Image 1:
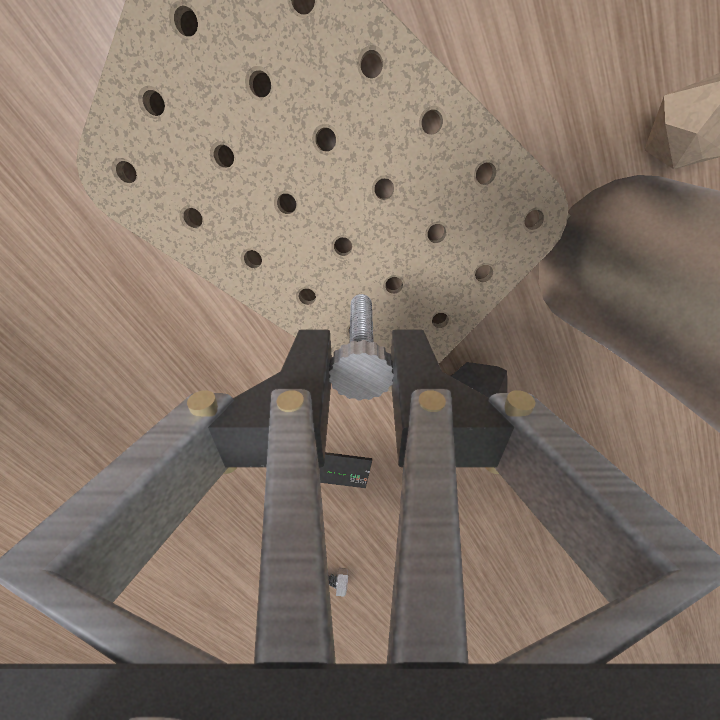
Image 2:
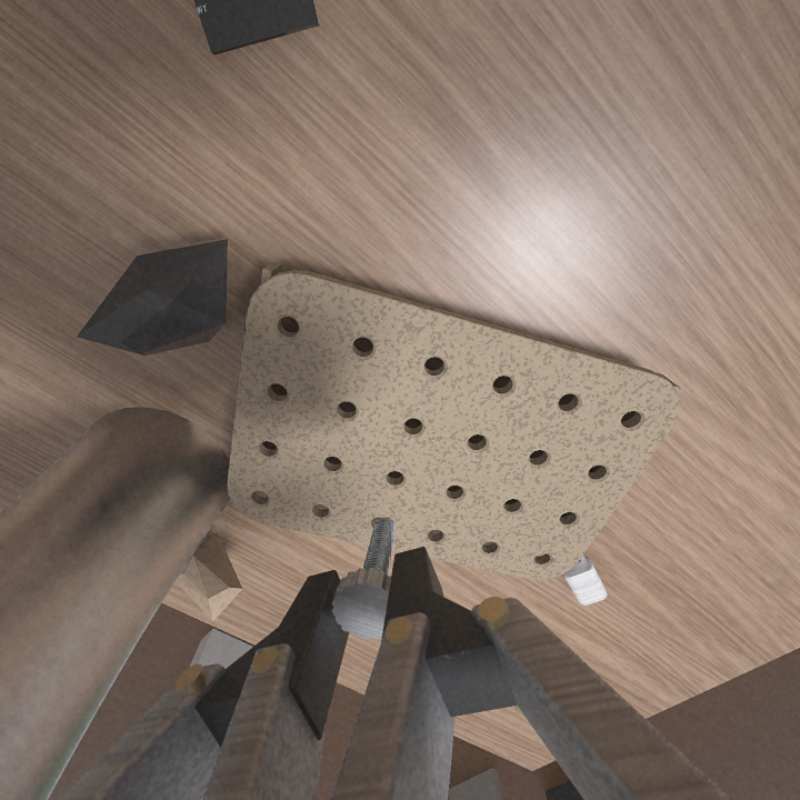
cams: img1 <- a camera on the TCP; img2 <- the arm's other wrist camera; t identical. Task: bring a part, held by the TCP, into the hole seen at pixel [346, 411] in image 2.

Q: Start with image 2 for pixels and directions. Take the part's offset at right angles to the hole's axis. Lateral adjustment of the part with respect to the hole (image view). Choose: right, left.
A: Left
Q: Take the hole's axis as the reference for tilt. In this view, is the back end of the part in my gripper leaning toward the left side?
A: Yes
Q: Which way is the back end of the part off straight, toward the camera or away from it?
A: Toward the camera, by 10°.
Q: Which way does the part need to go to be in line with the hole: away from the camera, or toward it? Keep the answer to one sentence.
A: It needs to go toward the camera.
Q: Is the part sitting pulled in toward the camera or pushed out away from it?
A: Pushed out away from the camera, 3.8 mm.
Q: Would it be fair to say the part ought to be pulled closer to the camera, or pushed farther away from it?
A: pulled
